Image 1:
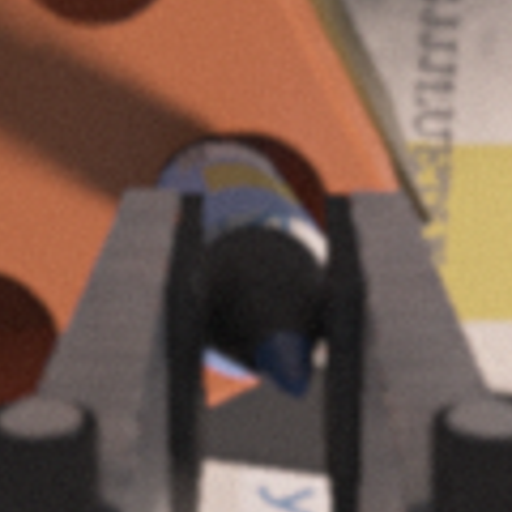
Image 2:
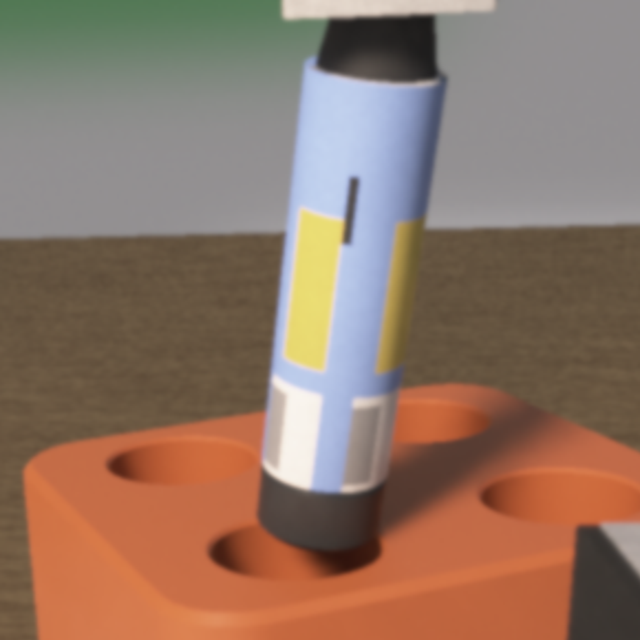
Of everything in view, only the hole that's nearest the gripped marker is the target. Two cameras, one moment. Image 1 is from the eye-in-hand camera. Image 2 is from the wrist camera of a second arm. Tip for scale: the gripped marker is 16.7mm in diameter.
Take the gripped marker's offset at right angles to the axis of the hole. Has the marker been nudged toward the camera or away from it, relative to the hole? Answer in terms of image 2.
Away from it
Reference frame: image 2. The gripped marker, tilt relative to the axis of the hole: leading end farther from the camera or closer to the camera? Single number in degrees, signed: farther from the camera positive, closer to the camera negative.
6
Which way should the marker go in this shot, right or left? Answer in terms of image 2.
It should go left.
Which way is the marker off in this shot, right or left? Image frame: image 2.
It's off to the right.
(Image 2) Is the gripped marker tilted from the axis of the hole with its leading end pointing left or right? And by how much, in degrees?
Left, 7 degrees
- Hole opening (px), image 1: (242, 213)
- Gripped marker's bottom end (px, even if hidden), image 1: (214, 197)
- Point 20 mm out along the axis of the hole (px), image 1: (240, 262)
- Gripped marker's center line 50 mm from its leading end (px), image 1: (248, 275)
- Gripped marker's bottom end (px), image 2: (316, 526)
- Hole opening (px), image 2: (295, 546)
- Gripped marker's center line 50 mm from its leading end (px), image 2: (365, 154)
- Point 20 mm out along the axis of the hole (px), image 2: (292, 401)
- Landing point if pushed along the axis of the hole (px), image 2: (316, 536)
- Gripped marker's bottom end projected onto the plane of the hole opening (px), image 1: (214, 194)
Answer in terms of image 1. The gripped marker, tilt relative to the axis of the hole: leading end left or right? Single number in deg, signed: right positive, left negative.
-5
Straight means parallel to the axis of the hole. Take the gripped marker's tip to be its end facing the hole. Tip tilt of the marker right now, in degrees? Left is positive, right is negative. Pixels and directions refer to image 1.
+5°
